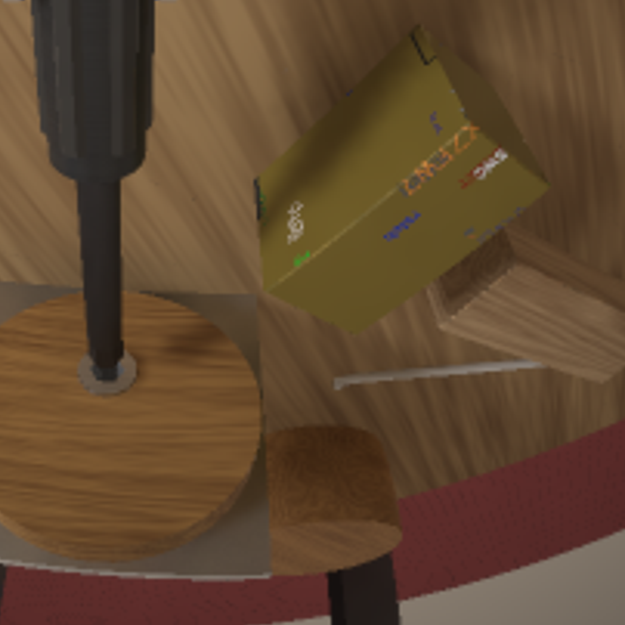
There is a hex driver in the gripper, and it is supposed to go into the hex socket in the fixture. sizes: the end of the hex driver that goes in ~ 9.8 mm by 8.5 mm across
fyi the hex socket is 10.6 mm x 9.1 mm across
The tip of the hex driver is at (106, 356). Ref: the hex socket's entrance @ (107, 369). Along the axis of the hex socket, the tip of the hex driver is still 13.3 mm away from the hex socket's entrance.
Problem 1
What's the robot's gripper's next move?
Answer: Twist the hex driver 2.6° clockwise, as seen from its back end. Move the hex driver 4 mm farther from the camera. Then slide it straight in.
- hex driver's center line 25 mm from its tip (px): (103, 304)
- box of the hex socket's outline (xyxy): [90, 356, 123, 381]
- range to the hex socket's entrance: 22.4 cm
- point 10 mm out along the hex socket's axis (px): (105, 351)
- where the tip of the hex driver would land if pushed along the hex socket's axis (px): (108, 380)
